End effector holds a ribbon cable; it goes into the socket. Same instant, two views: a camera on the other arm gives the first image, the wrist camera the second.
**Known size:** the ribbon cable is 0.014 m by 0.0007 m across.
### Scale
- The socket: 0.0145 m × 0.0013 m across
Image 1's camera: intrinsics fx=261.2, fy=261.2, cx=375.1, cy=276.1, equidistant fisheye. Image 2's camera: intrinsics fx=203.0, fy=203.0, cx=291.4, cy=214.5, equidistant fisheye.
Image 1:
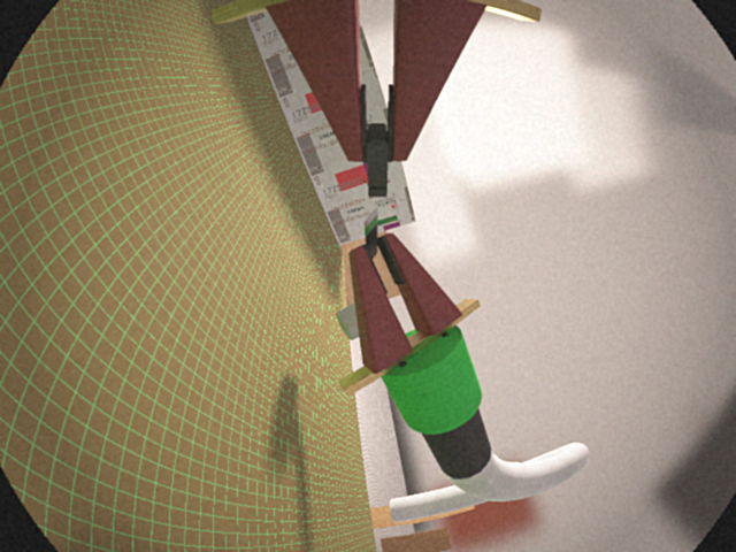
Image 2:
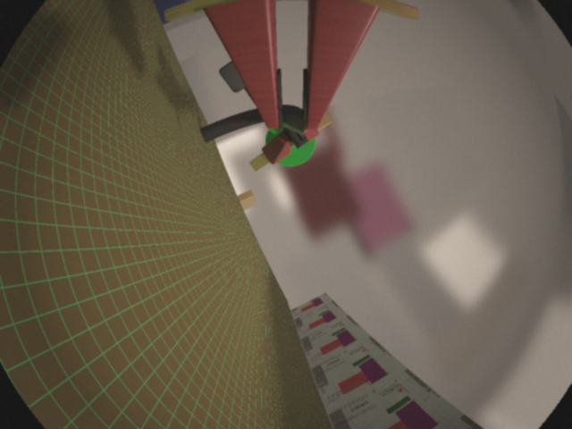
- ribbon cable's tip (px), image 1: (371, 214)
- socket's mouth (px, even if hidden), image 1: (377, 184)
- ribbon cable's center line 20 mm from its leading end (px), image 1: (372, 241)
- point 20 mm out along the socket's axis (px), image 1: (377, 214)
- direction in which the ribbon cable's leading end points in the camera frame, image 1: [-0.01, -0.63, -0.78]
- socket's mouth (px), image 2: (296, 132)
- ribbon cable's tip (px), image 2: (293, 130)
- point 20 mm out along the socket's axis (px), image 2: (298, 127)
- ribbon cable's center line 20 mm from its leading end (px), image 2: (293, 122)
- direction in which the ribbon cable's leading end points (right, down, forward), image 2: [0.00, -0.19, 0.98]
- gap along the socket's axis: 19.8 mm
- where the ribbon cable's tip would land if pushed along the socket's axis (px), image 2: (292, 134)
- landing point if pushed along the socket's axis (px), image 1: (370, 184)
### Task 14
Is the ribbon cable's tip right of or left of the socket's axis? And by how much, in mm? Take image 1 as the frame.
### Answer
left, 3.6 mm
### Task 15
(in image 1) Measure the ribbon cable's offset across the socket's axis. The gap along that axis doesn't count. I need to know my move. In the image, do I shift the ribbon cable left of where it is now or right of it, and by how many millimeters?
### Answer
Right of it, 3.6 mm
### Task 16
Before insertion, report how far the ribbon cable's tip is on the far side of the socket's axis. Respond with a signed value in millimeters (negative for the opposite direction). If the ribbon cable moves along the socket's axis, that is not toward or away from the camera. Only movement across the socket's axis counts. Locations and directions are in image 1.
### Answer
0.1
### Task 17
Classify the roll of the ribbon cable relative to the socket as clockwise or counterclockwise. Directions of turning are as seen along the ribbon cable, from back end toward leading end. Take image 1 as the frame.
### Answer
counterclockwise
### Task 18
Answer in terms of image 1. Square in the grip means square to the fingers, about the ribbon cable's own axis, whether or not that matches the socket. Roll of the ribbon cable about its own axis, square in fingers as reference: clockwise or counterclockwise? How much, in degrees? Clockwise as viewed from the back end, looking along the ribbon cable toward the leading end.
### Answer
clockwise, 29°
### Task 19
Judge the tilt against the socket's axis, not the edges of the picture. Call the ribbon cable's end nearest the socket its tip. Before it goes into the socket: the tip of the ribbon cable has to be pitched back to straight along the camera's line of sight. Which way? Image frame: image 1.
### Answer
Toward the lens
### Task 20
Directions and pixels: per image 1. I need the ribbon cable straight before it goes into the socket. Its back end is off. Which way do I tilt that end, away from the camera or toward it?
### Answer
Away from the camera.
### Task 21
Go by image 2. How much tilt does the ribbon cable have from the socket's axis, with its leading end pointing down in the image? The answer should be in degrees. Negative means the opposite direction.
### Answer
3
